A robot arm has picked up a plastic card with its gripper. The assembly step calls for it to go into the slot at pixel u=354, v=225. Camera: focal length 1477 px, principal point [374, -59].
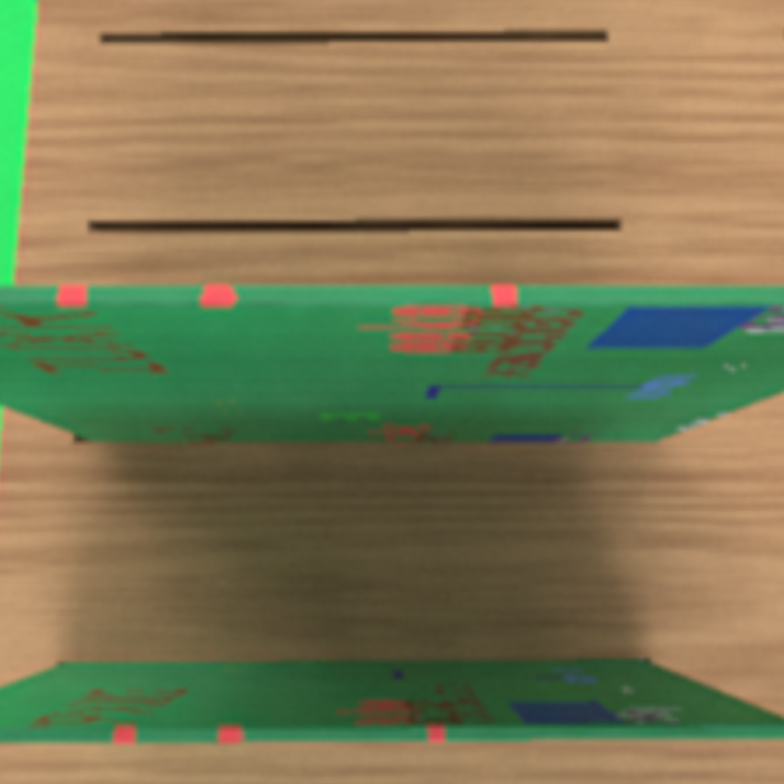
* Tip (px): [375, 437]
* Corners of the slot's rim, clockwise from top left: [97, 221], [610, 218], [611, 230], [97, 233]
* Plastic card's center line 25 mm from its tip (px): [375, 415]
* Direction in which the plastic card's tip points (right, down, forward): [0.00, 0.38, 0.92]
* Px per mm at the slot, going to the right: 9.8
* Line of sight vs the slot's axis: 11°
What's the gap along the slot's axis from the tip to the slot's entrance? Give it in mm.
Unclear from nearly end-on: probably 0 to 4 mm. A look from the side would help.
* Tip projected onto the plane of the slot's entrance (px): [375, 437]
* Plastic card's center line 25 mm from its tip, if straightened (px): [375, 416]
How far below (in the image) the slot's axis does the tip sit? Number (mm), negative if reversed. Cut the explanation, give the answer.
20.5
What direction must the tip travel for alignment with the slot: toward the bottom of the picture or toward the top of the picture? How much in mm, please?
20.5 mm up
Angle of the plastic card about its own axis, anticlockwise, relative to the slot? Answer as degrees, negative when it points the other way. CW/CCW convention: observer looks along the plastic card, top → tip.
0
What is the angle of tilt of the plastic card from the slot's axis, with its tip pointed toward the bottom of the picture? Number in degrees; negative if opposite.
0
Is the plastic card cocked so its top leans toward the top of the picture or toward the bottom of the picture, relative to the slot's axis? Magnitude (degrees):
0°
